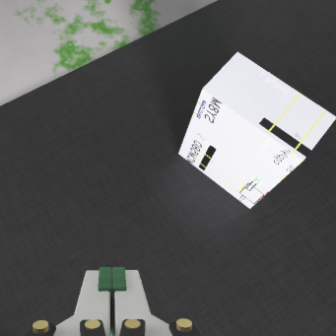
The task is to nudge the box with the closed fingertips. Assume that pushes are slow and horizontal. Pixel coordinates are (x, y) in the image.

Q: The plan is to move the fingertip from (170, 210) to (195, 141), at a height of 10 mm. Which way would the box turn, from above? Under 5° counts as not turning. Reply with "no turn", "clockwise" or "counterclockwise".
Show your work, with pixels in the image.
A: In the image, it goes mostly up.
The center of mass is at (244, 138). Projected to the push's height, it's at (230, 159).
The push's line passes left of the center of mass.
Pushing up, left of the center of mass, turns it clockwise.
Answer: clockwise
